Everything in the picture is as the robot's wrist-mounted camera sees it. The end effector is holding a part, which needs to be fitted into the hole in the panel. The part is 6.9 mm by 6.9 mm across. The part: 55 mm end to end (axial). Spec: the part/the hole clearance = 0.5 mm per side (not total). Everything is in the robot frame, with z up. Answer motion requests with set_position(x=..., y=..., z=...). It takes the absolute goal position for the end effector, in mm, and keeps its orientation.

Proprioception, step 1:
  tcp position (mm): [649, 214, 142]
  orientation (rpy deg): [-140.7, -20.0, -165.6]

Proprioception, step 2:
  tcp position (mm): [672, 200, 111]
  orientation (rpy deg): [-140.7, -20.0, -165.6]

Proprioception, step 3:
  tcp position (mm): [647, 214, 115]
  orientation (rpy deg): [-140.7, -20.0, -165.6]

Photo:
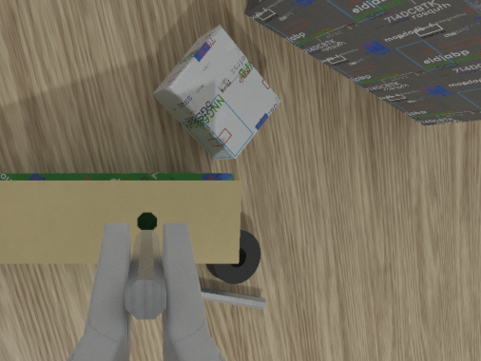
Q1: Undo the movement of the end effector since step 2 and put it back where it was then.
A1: set_position(x=672, y=200, z=111)
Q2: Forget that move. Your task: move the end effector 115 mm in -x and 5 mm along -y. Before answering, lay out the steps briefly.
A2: Now at [647, 214, 115]
Move by [-115, -5, 0]
x: 647 - 115 = 532
y: 214 - 5 = 209
z: 115 + 0 = 115
Answer: set_position(x=532, y=209, z=115)
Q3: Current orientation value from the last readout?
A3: [-140.7, -20.0, -165.6]
